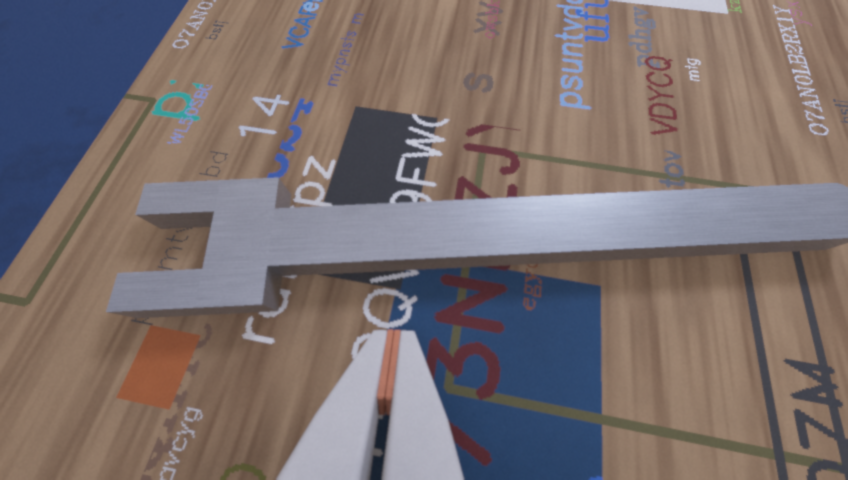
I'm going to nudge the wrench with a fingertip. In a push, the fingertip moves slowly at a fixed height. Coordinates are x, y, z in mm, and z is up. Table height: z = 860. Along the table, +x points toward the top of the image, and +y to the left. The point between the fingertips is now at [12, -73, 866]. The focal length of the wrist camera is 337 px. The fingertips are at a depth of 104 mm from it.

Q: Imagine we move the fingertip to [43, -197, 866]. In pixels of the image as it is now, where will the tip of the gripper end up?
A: [762, 241]

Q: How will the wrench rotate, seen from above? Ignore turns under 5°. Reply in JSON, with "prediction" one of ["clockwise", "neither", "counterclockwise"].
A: {"prediction": "neither"}

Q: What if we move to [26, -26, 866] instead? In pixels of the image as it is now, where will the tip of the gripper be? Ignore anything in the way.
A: [251, 294]

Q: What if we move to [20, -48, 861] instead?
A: [321, 312]

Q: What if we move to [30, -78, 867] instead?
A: [410, 280]

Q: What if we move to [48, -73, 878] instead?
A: [394, 213]
